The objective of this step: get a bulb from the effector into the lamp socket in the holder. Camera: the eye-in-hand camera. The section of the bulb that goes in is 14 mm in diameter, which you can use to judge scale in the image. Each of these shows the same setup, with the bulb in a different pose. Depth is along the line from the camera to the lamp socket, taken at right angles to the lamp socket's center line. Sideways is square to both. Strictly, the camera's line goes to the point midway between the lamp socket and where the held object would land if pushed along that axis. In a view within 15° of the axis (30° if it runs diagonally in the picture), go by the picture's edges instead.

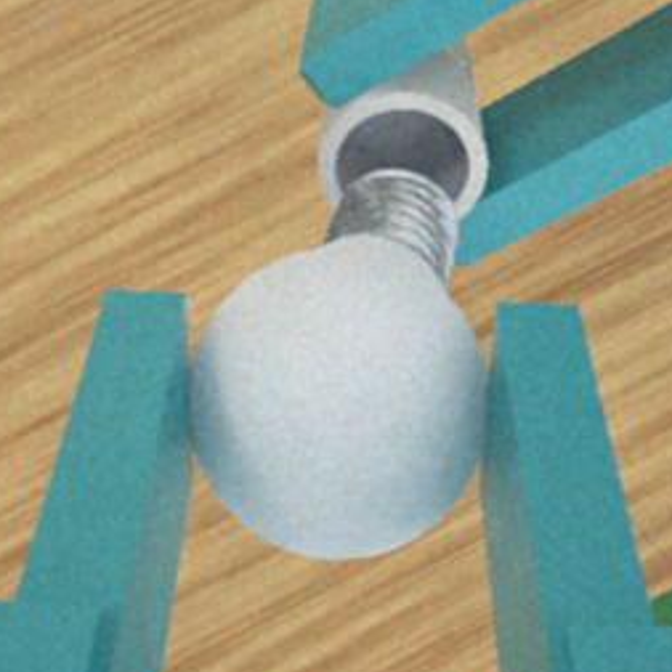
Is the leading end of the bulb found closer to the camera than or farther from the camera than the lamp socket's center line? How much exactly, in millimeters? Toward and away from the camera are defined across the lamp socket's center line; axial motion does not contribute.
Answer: 3.8 mm farther
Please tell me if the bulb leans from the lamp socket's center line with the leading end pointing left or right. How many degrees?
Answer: 12° right
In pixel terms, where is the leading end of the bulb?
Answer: (399, 220)
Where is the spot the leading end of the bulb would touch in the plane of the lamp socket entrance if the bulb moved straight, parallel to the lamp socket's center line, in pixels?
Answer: (398, 197)

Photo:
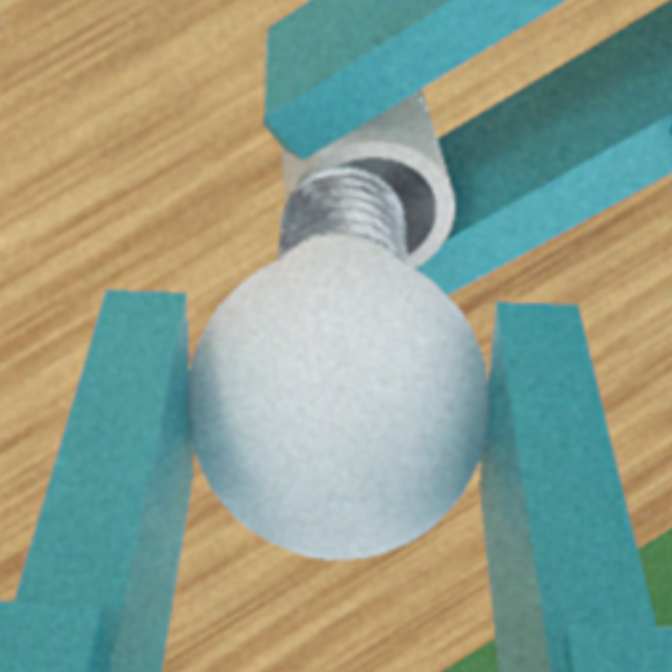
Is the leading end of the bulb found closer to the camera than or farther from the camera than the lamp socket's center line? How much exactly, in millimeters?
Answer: 1.3 mm closer
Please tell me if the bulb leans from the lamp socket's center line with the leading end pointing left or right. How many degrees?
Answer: 5° right
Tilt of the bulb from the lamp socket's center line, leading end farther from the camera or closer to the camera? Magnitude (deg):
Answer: 3° farther
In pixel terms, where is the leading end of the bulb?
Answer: (342, 218)
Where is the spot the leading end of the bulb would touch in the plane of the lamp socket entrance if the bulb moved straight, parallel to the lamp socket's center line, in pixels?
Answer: (341, 209)

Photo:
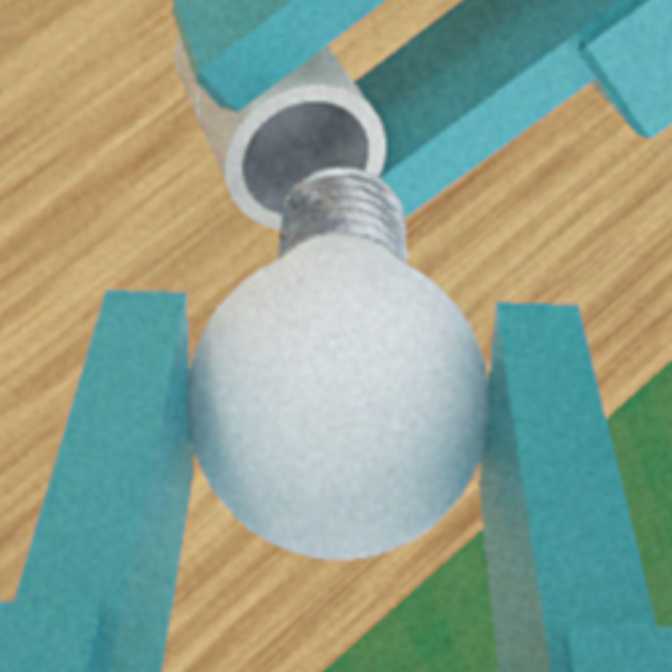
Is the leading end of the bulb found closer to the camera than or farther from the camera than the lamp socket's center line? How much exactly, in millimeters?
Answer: 4.3 mm farther
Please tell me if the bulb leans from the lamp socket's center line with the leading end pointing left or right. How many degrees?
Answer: 16° right
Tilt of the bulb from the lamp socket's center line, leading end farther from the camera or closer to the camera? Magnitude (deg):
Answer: 8° farther
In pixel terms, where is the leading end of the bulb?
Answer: (342, 218)
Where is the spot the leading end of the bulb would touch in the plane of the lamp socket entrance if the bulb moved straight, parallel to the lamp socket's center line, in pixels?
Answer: (324, 185)

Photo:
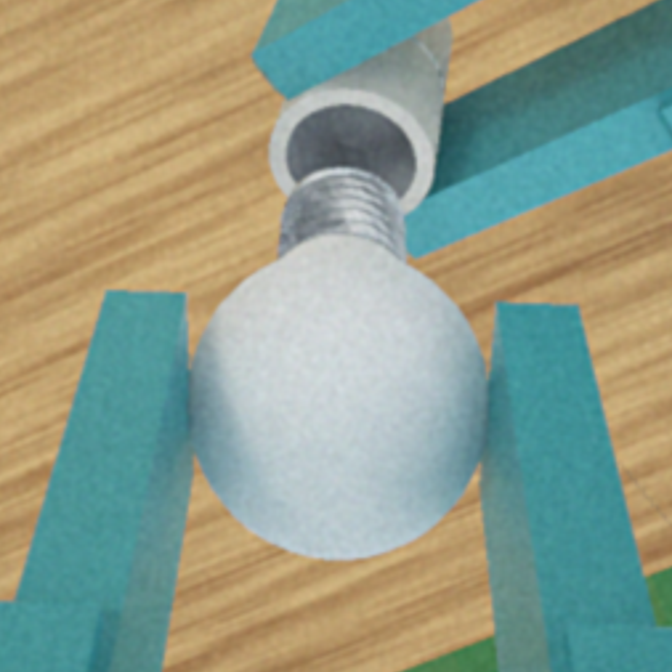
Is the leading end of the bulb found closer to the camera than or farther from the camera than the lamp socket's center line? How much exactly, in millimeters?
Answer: 3.1 mm farther
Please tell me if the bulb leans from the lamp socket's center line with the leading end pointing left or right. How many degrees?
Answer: 6° left
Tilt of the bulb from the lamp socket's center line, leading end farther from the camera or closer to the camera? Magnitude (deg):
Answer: 5° farther
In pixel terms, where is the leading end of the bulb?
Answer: (342, 218)
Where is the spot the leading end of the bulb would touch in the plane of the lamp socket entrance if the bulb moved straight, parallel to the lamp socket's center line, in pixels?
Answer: (350, 183)

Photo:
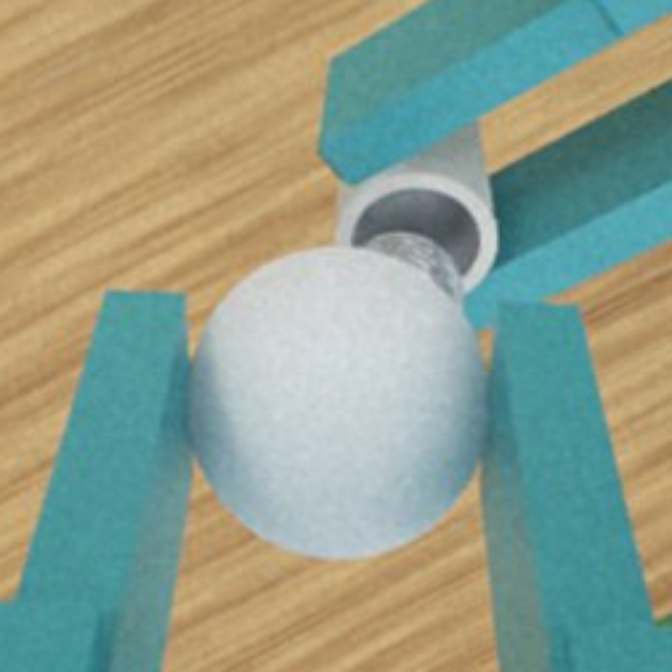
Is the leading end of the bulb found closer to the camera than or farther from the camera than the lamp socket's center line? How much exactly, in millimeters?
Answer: 0.9 mm farther
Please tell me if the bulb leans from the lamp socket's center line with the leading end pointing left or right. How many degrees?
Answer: 12° right
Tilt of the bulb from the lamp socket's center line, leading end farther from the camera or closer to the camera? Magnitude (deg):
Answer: 18° farther
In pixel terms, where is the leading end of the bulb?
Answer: (404, 289)
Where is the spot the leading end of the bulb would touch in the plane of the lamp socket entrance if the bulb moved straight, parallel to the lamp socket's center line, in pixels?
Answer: (402, 249)
